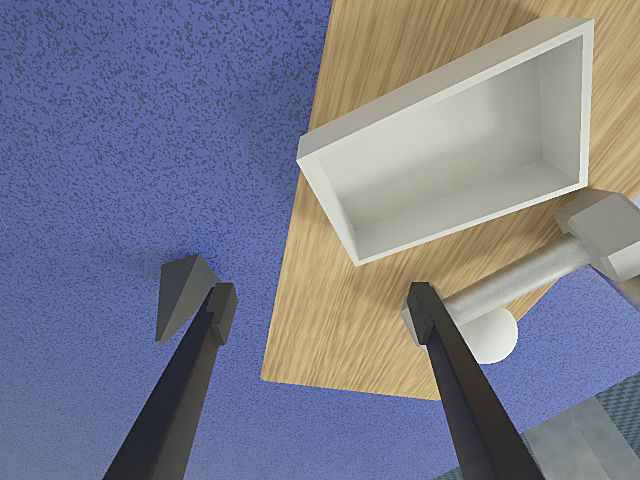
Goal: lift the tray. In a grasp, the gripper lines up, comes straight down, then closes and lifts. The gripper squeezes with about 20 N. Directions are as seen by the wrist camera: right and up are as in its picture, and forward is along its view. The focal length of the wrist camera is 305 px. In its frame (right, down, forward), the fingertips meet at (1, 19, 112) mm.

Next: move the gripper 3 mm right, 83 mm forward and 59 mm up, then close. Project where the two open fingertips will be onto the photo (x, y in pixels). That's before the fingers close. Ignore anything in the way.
(277, 176) and (376, 176)

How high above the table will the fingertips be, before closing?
12 mm

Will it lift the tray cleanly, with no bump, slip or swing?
Yes

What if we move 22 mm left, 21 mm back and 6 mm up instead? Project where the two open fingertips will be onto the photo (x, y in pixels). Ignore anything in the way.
(143, 284) and (354, 284)
